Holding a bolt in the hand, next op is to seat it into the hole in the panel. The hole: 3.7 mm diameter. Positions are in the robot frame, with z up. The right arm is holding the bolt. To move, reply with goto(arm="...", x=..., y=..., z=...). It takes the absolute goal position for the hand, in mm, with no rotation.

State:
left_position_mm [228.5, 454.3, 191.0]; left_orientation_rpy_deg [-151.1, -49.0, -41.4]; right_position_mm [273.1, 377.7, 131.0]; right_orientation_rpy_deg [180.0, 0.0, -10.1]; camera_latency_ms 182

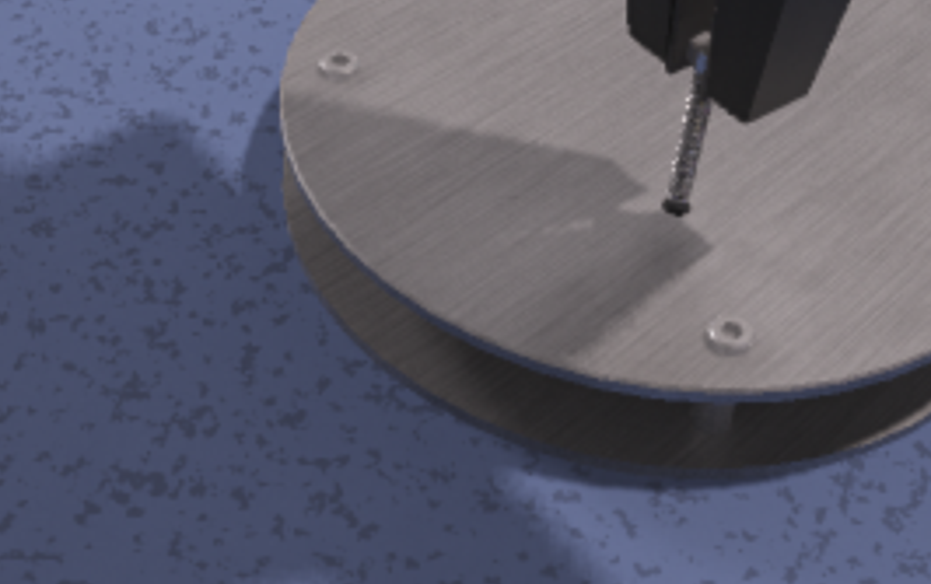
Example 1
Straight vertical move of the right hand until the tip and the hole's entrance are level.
goto(arm="right", x=273.1, y=377.7, z=127.6)
